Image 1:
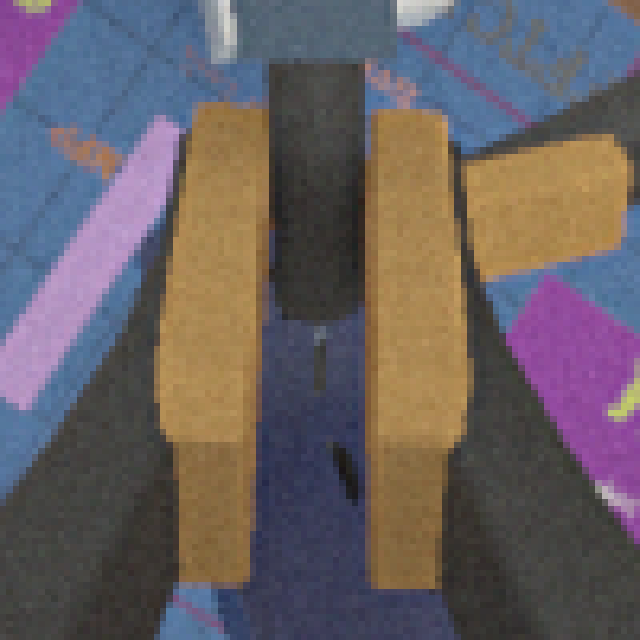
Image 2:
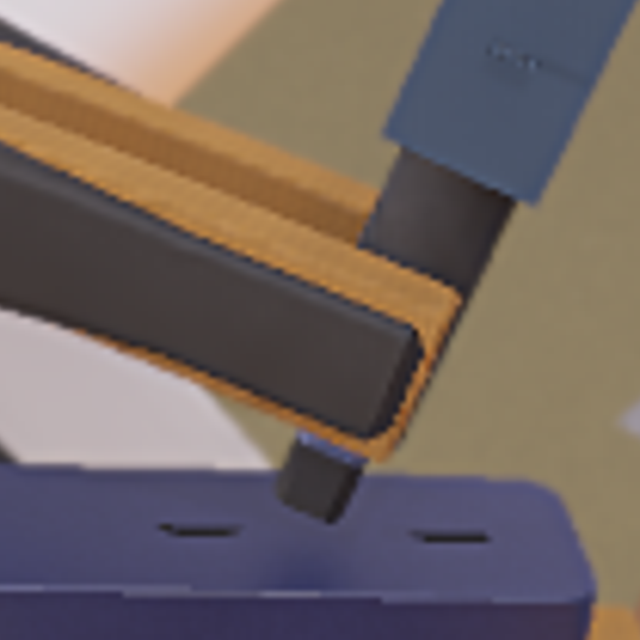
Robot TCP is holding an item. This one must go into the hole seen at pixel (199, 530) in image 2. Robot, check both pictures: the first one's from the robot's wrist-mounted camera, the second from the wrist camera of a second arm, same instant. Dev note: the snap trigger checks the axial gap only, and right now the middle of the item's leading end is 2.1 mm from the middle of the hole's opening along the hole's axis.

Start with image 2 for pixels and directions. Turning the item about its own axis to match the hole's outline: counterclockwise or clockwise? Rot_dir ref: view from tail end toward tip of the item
counterclockwise
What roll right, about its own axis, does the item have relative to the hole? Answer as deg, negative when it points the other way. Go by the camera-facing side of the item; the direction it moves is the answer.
-17
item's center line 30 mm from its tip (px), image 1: (316, 51)
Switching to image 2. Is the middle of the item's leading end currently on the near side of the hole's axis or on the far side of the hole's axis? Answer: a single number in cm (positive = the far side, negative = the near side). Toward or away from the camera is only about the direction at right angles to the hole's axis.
0.05
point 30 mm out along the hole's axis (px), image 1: (359, 221)
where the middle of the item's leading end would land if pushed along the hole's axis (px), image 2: (301, 534)
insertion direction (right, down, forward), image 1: [-0.10, 0.69, 0.71]
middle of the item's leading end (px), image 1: (321, 380)
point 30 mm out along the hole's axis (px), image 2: (216, 166)
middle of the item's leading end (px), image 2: (302, 511)
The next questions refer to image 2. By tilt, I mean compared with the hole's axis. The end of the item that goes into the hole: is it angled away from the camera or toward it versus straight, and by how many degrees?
Away from the camera, 2°
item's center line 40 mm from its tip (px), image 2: (516, 53)
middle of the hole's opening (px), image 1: (346, 470)
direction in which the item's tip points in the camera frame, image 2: [-0.37, 0.75, 0.55]
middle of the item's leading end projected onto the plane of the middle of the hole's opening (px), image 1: (320, 395)
